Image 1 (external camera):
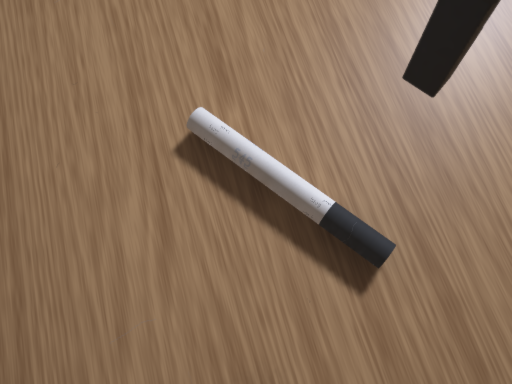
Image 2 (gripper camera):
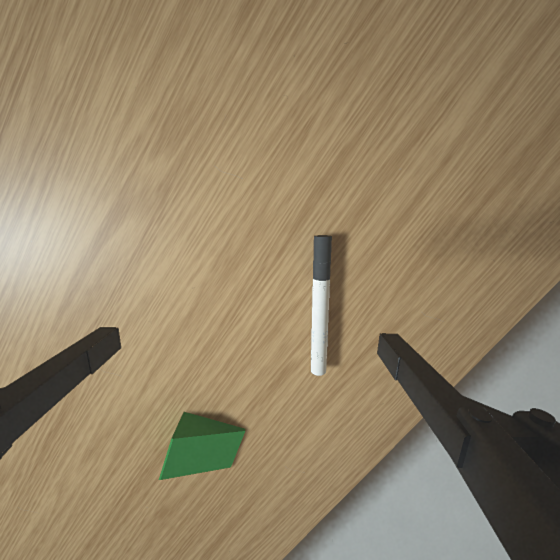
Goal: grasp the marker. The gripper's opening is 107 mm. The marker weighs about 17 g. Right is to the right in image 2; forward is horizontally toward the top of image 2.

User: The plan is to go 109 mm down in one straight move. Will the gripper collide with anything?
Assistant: No
